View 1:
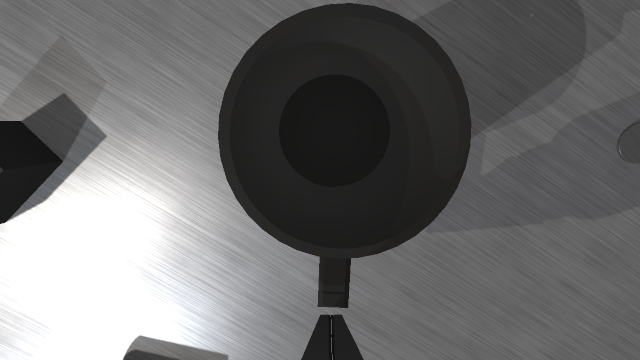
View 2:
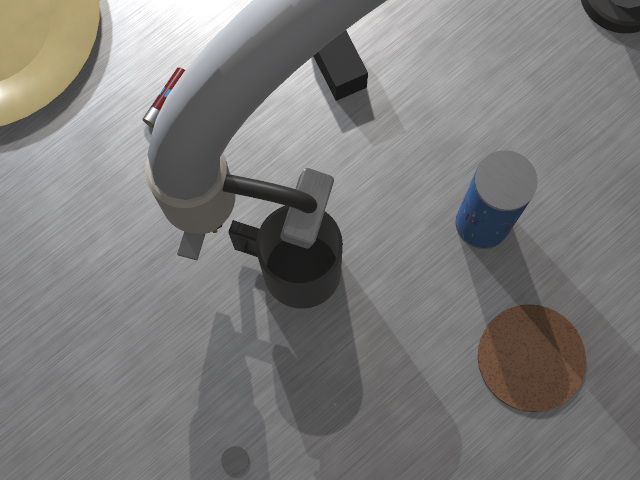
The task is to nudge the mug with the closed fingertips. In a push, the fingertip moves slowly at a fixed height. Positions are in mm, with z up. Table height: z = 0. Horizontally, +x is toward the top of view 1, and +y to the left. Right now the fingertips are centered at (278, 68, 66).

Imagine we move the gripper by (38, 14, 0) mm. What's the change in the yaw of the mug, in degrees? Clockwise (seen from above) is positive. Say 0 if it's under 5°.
11
